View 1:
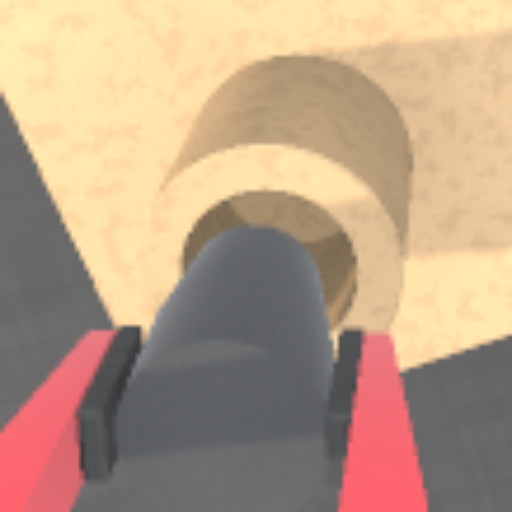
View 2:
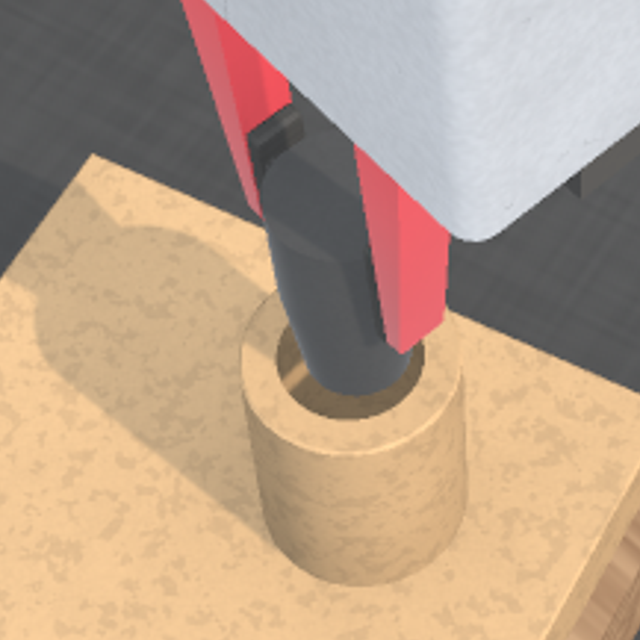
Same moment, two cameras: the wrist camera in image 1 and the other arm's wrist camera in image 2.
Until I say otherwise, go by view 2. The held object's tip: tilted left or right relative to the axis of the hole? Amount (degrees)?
0°

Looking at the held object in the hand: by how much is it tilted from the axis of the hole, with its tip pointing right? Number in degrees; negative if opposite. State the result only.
0

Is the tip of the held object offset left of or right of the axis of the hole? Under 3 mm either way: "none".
none

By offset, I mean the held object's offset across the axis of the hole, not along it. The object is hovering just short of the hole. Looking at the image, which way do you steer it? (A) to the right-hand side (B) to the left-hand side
B

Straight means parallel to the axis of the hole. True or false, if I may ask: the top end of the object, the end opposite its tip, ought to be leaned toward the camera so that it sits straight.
True

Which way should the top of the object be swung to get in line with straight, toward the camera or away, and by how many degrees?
Toward the camera, 2°

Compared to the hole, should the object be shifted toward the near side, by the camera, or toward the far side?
Toward the far side, 0.7 mm.

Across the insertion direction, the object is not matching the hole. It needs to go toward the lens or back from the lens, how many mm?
Back from the lens, 0.7 mm.
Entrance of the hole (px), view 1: [268, 273]
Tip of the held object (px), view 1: [255, 284]
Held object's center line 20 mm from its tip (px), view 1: [235, 379]
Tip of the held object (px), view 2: [357, 350]
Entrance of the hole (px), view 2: [350, 355]
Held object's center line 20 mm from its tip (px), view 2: [347, 250]
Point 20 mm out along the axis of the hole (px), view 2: [340, 261]
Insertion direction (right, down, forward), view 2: [-0.03, 0.53, 0.85]
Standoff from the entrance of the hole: 2.2 mm
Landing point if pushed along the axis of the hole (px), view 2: [358, 360]
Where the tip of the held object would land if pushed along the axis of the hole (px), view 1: [257, 276]

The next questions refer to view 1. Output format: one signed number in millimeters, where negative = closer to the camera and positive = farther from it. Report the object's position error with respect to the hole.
0.6

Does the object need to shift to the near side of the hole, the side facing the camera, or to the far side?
near
